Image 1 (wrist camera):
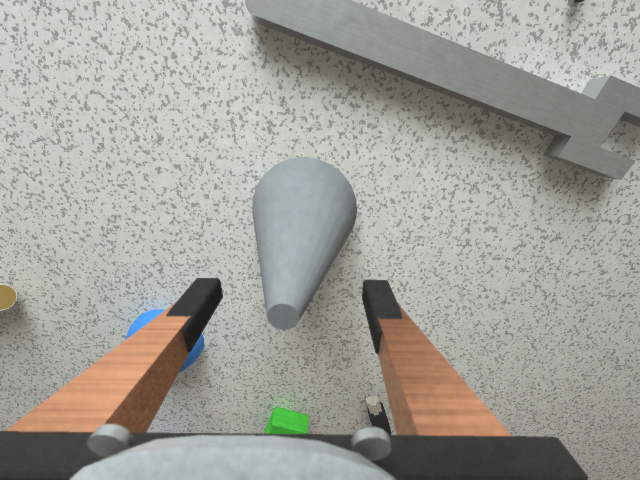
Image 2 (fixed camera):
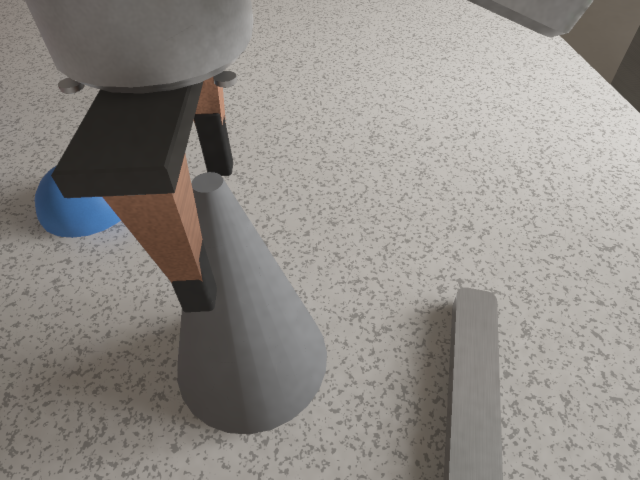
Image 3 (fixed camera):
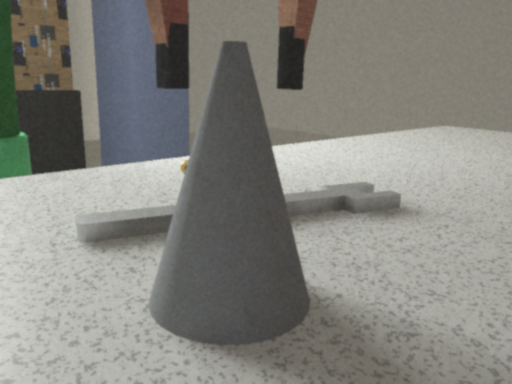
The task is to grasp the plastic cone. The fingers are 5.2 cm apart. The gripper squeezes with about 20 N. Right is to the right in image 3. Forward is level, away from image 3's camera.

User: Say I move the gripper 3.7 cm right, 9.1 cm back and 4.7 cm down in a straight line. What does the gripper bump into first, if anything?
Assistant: Nothing
